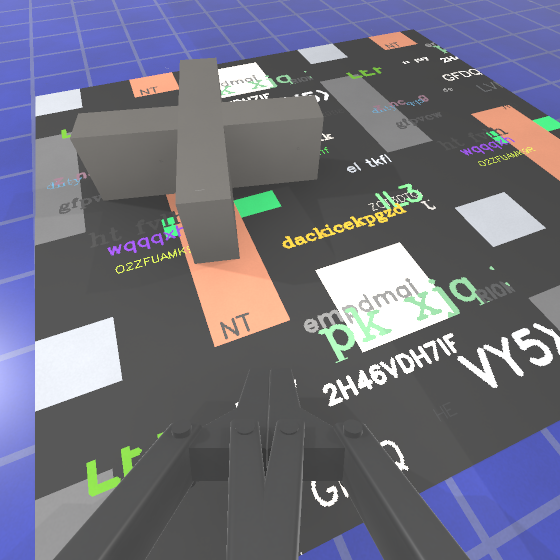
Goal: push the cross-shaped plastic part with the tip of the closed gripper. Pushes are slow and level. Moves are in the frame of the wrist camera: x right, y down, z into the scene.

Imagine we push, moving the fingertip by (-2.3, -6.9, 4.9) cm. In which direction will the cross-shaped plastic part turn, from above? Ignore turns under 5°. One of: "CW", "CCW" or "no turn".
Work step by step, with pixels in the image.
The push goes from (270, 381) to (223, 201).
In the image, it goes mostly up.
The center of mass is at (206, 149). Projected to the push's height, it's at (209, 163).
The push's line passes through the center of mass.
Pushing up, through the center of mass, slides it with almost no turn.
Answer: no turn

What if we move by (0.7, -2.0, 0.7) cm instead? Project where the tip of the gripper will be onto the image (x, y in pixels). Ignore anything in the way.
(292, 317)

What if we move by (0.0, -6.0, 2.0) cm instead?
(271, 208)
